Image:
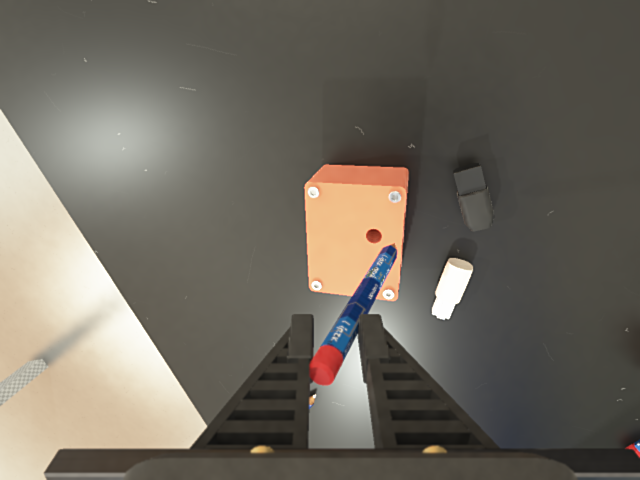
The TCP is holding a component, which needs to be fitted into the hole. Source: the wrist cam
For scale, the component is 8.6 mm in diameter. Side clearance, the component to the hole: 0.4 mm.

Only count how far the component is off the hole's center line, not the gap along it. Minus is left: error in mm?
12 mm
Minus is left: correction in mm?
-12 mm
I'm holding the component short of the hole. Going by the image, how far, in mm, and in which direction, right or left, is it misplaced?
12 mm, right
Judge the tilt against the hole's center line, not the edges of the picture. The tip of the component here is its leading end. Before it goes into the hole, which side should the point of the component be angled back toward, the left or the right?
It should be angled back toward the left.
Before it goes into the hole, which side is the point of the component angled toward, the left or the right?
It's angled toward the right.
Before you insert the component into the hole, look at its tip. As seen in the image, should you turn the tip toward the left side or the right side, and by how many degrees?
The left side, 9 degrees
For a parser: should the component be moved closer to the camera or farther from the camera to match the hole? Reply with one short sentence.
It should be moved farther from the camera.
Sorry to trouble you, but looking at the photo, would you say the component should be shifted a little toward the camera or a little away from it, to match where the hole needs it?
away
